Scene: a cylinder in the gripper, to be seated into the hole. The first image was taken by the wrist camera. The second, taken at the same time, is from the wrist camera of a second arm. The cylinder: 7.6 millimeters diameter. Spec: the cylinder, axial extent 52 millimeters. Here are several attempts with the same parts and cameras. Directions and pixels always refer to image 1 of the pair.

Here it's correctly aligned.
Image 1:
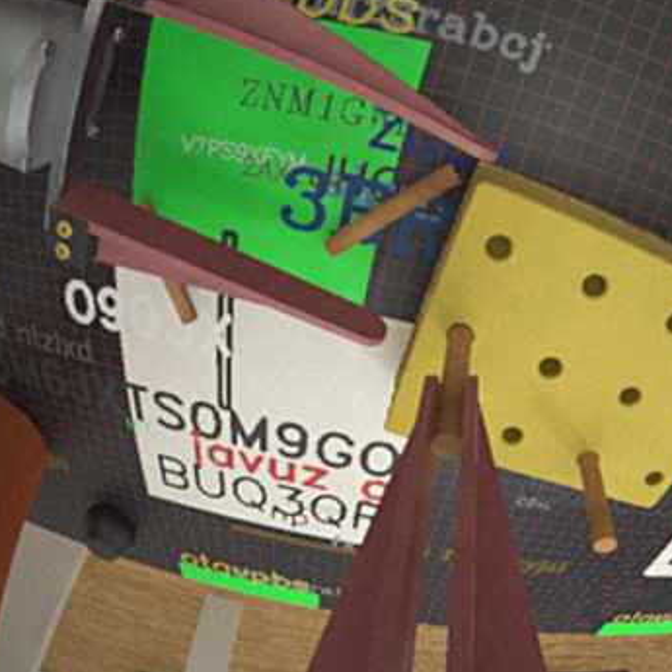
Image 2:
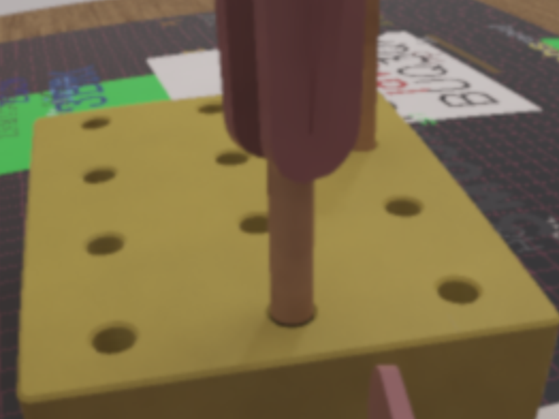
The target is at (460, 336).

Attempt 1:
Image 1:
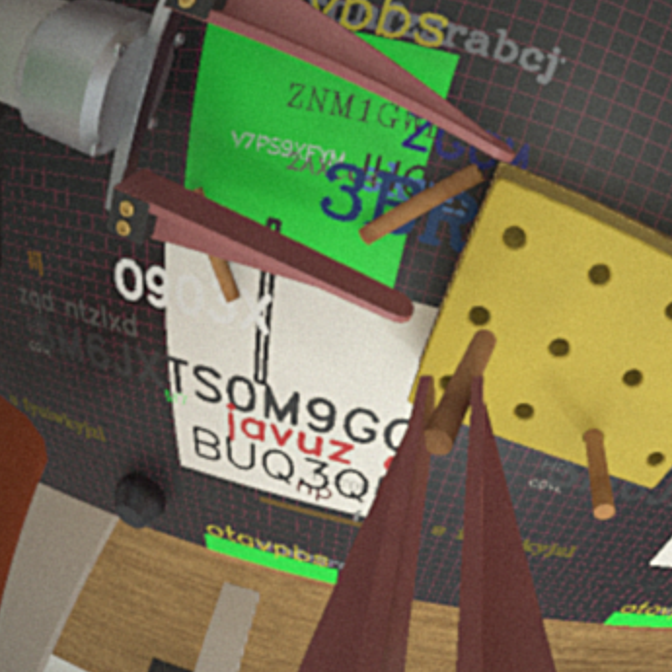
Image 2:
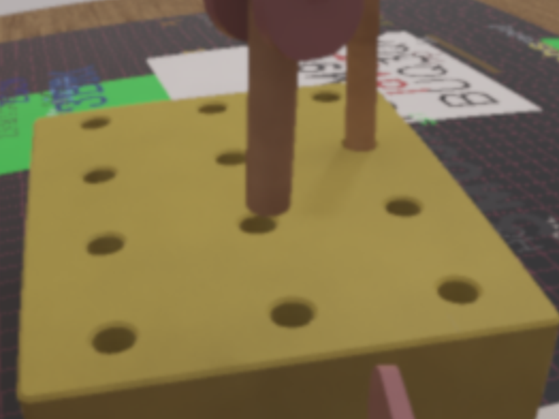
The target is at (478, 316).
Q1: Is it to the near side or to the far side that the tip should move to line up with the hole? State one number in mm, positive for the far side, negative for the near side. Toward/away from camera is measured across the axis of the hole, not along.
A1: 2.6
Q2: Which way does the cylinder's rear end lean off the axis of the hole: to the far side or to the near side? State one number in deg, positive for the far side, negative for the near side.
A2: 0
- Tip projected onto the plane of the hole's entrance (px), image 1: (489, 311)

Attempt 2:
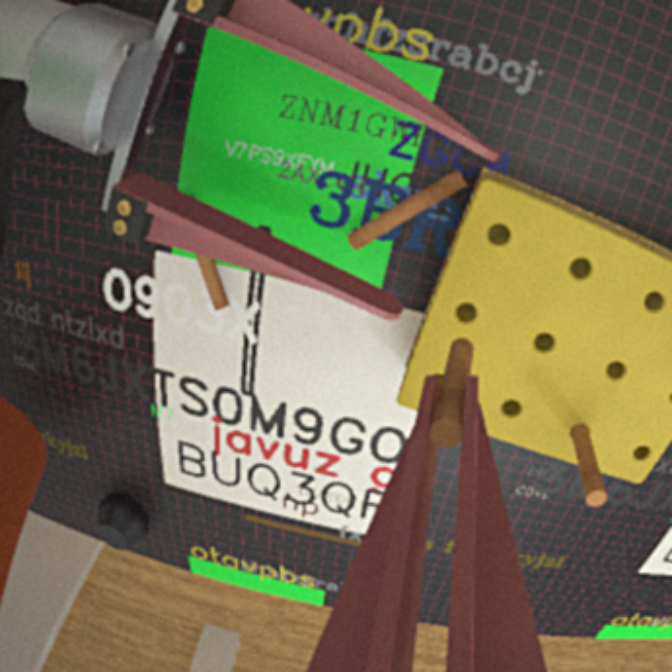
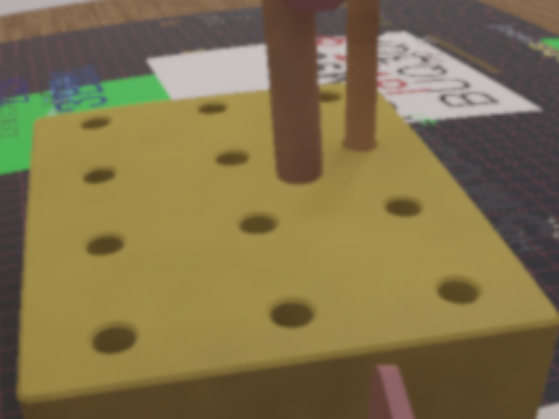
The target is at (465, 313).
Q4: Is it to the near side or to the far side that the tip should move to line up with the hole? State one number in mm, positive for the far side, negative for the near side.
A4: -1.8
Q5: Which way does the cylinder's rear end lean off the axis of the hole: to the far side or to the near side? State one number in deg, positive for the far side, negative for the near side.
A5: -4
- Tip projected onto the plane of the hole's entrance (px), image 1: (466, 317)

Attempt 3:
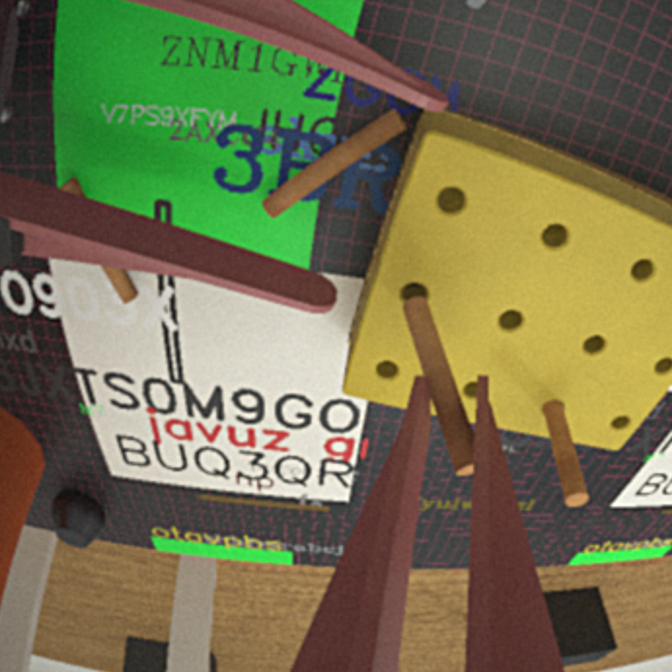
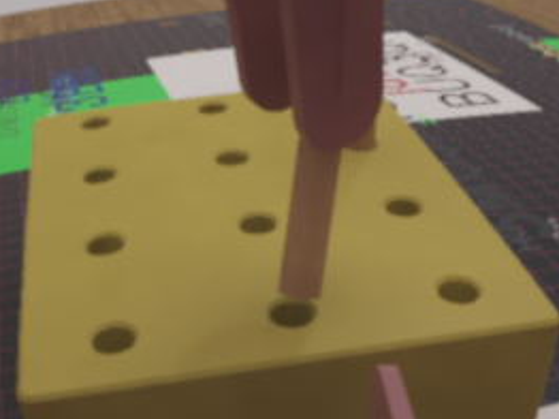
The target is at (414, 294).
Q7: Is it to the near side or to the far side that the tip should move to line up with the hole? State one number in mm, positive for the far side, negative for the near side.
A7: -1.5
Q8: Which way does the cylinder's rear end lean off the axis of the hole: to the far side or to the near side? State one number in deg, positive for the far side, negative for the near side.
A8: 19
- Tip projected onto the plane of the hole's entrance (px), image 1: (415, 299)

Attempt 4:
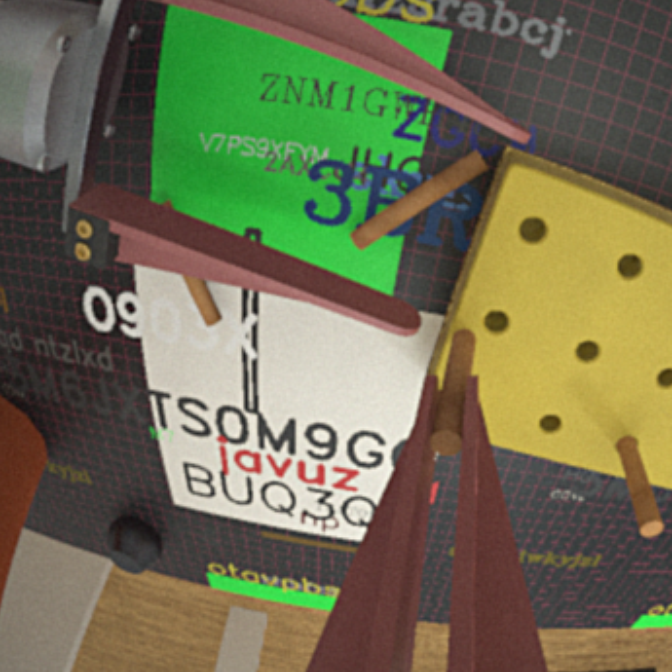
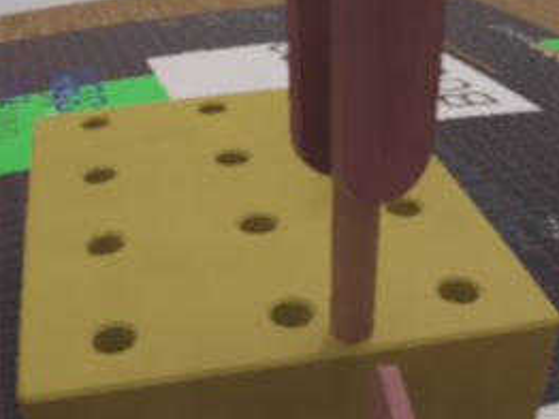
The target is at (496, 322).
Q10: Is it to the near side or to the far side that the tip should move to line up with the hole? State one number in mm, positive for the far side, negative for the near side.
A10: -6.3
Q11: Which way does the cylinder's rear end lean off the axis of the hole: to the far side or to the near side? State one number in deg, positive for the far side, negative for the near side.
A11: -2
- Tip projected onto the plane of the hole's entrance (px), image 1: (464, 338)
